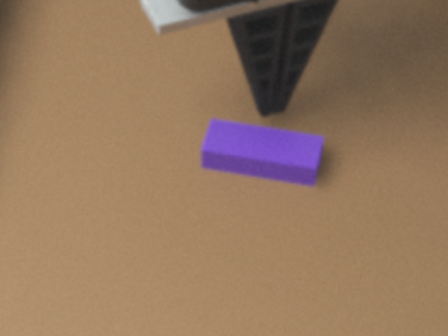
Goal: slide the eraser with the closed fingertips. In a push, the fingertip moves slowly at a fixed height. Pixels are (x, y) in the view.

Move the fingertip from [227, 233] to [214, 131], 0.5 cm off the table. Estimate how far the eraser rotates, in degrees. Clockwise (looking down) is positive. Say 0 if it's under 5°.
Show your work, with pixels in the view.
In the view, it goes mostly up.
The center of mass is at [262, 152].
The push's line passes left of the center of mass.
Pushing up, left of the center of mass, turns it clockwise.
Answer: 42
